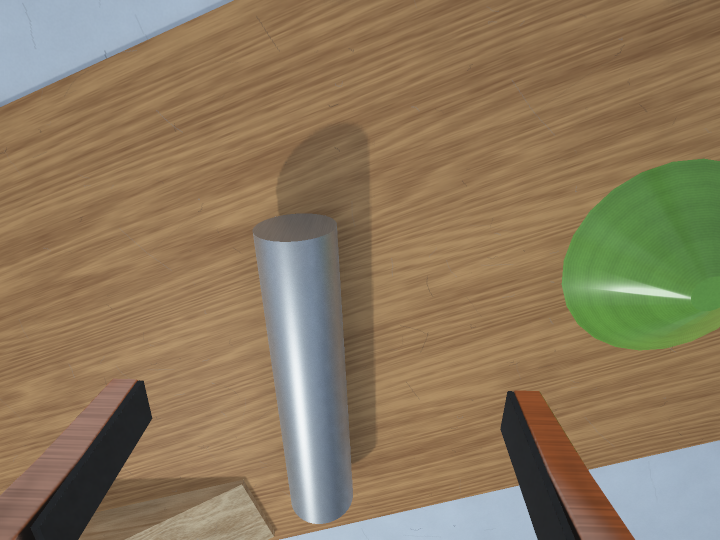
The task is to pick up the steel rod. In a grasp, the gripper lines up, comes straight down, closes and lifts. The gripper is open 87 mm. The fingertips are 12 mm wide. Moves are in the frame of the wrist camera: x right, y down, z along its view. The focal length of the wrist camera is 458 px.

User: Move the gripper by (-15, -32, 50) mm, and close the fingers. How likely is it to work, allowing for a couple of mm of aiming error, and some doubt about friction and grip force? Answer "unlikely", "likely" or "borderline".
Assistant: unlikely

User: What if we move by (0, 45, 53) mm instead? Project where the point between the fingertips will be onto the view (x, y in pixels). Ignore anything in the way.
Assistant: (336, 486)

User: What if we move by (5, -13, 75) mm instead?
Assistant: (350, 318)

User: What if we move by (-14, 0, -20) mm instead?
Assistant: (250, 433)

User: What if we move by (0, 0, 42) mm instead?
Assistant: (334, 367)
